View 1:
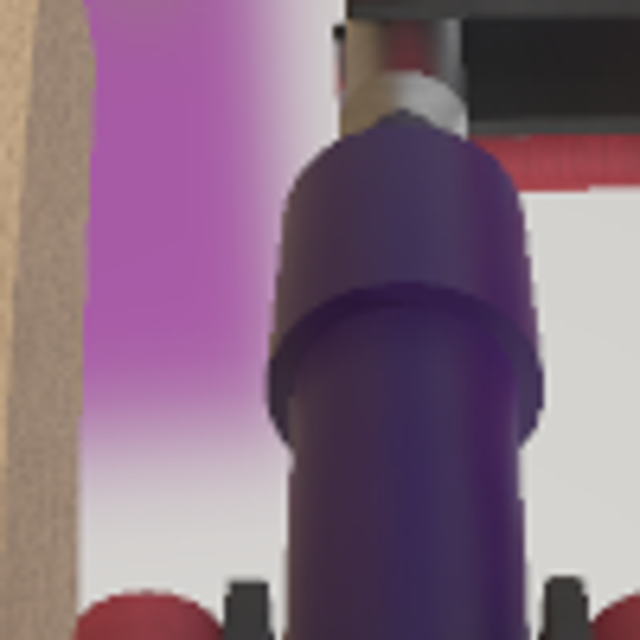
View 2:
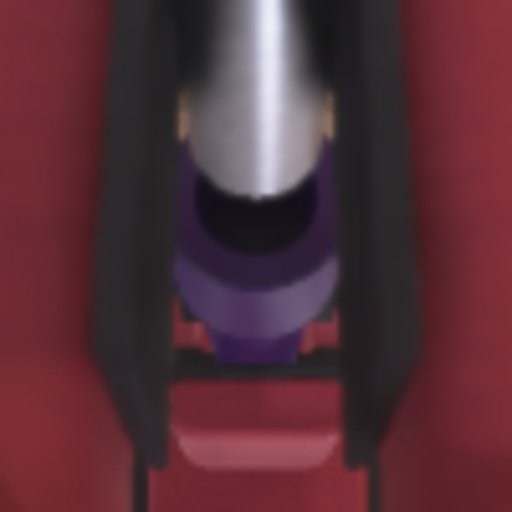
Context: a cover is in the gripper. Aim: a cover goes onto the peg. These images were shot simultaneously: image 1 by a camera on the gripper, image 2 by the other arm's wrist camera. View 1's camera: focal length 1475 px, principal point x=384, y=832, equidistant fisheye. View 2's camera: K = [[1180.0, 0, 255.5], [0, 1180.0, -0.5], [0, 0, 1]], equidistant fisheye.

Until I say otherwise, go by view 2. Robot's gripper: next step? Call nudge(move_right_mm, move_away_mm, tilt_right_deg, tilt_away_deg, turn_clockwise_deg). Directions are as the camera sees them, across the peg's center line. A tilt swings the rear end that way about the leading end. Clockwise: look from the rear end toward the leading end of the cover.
nudge(0.0, 0.0, 0, 0, 0)
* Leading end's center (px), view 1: x=403, y=224
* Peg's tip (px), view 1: x=403, y=141
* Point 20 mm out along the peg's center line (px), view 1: x=404, y=333
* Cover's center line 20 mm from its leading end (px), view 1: x=405, y=460
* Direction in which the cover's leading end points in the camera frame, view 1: [0.01, -0.83, 0.56]
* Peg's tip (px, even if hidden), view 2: x=255, y=143
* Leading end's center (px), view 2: x=255, y=195
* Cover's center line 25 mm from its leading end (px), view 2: x=255, y=288
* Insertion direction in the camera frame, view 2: [0.00, -0.48, -0.88]
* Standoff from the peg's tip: 10 mm
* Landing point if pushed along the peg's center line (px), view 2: x=255, y=143
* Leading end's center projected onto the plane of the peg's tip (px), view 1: x=403, y=141

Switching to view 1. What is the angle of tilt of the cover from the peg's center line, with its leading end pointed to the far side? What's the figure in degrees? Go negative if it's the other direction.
0.0
